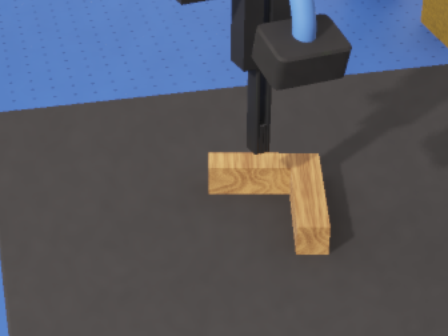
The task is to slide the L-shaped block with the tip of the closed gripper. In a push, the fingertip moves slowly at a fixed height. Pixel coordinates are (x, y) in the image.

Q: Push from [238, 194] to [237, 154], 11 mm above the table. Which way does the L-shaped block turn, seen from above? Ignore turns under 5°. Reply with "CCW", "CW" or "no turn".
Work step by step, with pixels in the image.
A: In the image, it goes mostly up.
The center of mass is at [285, 190].
The push's line passes left of the center of mass.
Pushing up, left of the center of mass, turns it clockwise.
Answer: CW
